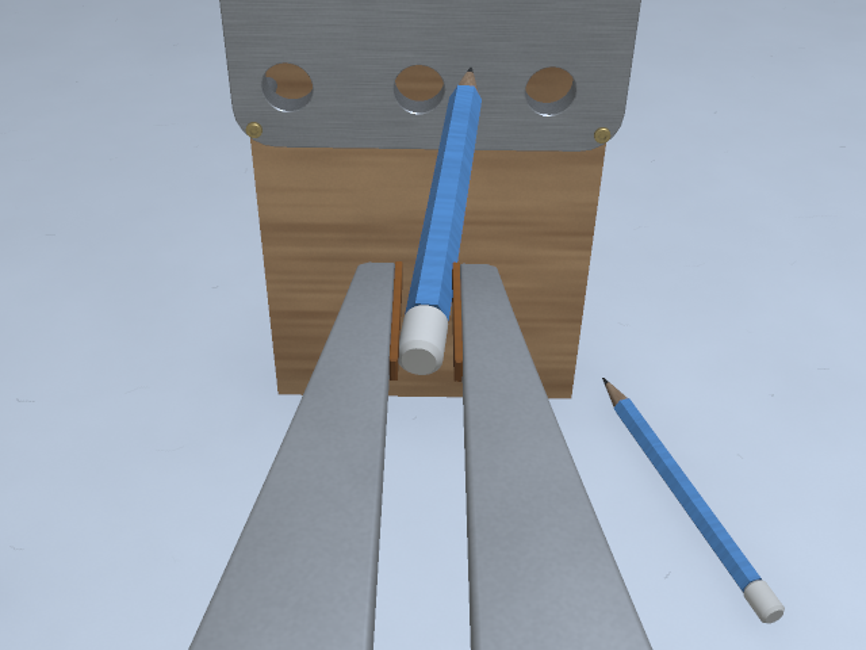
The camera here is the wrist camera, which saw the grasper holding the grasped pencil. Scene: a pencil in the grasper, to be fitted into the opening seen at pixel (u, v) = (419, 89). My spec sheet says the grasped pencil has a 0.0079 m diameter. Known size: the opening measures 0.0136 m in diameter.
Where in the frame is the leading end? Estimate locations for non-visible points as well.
(470, 68)

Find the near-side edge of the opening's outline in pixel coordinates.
(418, 65)

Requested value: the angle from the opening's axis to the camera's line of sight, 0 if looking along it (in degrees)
24

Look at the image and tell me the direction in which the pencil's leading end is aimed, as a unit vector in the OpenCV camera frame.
[0.11, -0.64, 0.76]

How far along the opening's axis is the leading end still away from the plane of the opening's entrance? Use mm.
7.2 mm

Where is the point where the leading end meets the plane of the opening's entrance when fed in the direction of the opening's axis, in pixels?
(470, 57)

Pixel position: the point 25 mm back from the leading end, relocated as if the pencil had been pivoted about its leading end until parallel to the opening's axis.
(473, 111)

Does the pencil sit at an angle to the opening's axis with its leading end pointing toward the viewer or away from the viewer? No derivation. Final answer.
toward

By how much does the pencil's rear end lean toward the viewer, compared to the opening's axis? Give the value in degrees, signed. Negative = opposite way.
-2

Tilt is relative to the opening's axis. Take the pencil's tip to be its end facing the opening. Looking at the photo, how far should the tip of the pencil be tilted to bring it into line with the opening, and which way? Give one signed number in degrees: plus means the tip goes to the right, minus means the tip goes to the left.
-6°

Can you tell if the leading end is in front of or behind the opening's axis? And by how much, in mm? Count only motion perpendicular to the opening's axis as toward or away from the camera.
8.7 mm in front

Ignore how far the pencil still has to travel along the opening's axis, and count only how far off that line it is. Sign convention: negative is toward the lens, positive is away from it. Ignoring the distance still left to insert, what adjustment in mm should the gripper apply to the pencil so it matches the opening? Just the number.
8.7
